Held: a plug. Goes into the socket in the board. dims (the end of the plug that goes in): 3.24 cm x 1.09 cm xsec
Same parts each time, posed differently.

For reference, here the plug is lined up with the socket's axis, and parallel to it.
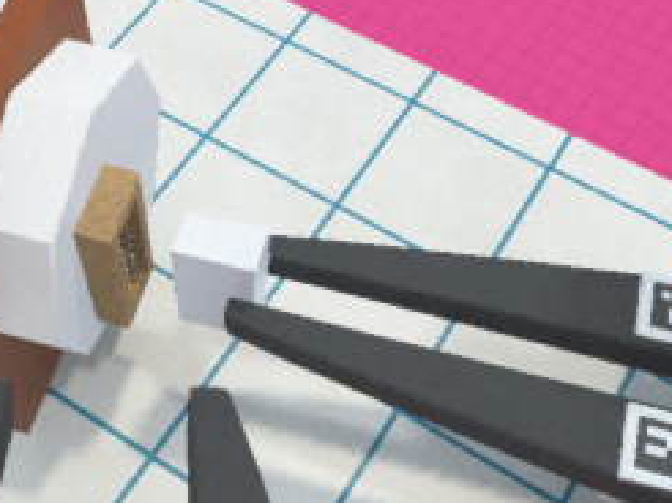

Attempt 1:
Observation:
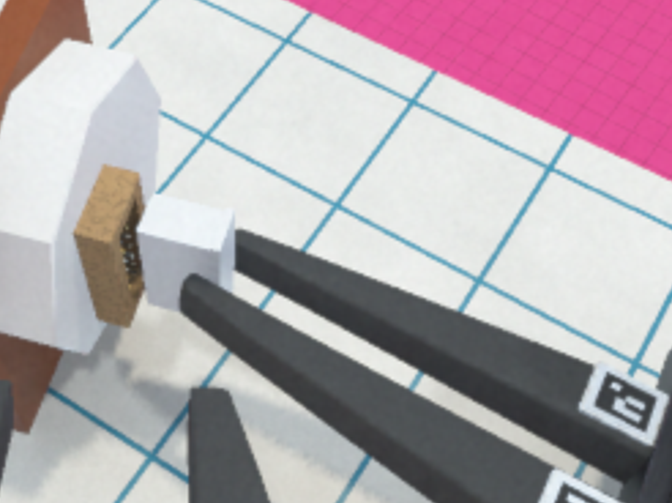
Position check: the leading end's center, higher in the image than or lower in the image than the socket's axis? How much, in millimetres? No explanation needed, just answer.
Higher, 1.9 mm

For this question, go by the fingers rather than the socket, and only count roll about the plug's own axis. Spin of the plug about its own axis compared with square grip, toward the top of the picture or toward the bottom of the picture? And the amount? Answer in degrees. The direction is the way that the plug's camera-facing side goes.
Down, 17°
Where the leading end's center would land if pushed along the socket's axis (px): [137, 248]

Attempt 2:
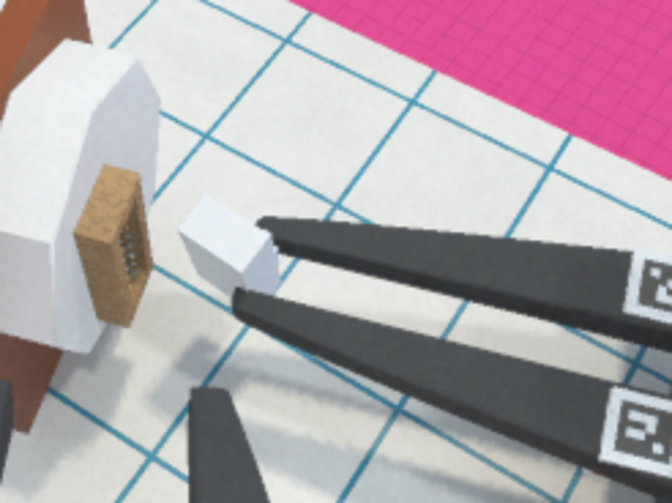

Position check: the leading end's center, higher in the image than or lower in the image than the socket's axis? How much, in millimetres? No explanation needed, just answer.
Higher, 8.4 mm

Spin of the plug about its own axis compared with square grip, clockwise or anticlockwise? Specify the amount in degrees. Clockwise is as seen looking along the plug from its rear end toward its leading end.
Anticlockwise, 5°
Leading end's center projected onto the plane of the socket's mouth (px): [156, 225]

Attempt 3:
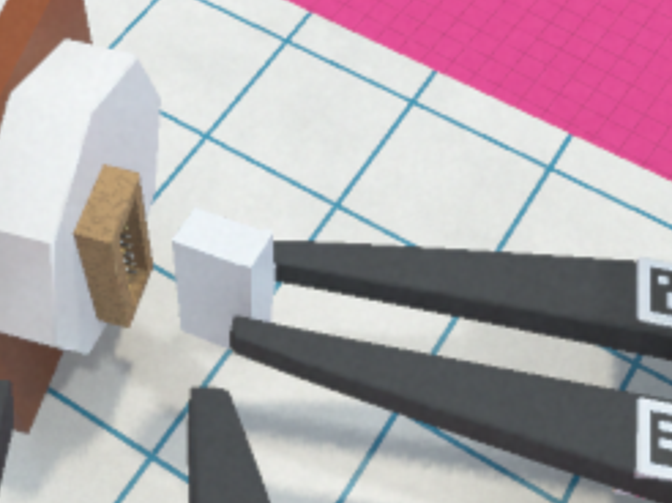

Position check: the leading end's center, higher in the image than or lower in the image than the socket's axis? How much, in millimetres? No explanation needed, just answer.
Lower, 0.7 mm

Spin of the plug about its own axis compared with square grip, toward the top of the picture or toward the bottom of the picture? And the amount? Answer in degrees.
Up, 11°
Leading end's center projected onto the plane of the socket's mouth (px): [132, 257]

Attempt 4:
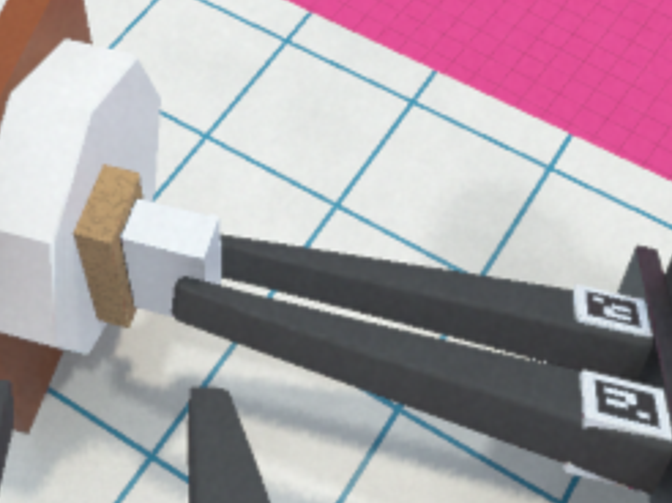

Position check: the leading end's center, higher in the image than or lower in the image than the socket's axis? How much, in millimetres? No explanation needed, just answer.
0.0 mm

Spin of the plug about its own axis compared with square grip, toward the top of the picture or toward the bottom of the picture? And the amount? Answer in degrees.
Down, 31°
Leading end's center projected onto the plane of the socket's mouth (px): [134, 255]

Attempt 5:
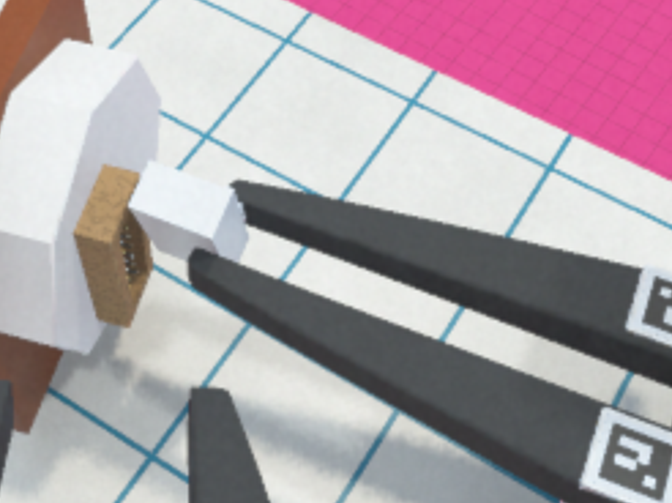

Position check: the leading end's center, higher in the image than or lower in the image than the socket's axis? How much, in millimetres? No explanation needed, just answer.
Higher, 11.6 mm

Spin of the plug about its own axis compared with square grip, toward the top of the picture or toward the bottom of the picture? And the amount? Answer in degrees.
Down, 16°
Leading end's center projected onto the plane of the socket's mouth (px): [133, 203]

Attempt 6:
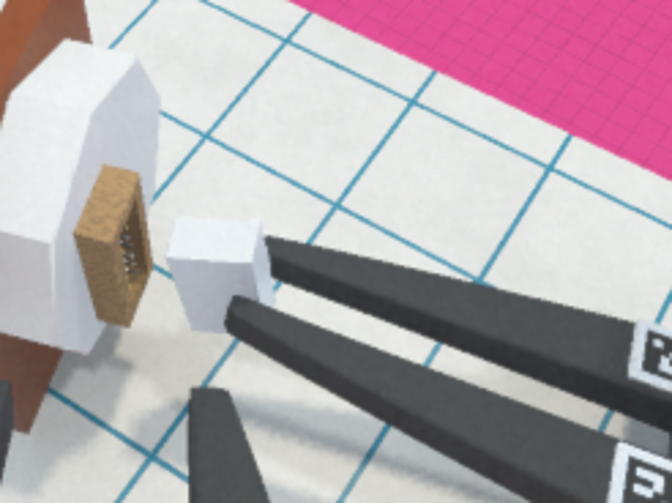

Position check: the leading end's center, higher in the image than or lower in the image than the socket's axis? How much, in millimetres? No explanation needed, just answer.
Lower, 2.0 mm

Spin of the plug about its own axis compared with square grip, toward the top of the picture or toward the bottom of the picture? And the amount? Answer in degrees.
Down, 7°
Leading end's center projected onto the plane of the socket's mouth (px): [131, 263]

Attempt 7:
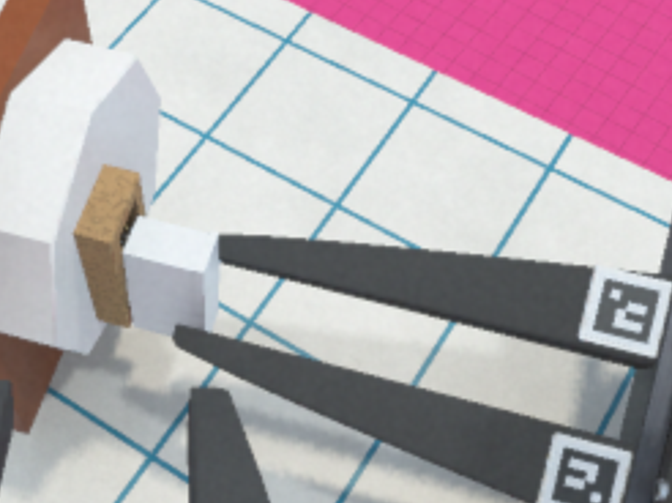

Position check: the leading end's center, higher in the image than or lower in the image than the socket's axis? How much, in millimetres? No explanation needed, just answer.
Lower, 4.2 mm

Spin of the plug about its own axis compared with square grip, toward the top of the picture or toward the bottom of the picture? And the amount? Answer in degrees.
Up, 27°
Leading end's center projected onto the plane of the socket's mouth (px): [134, 273]
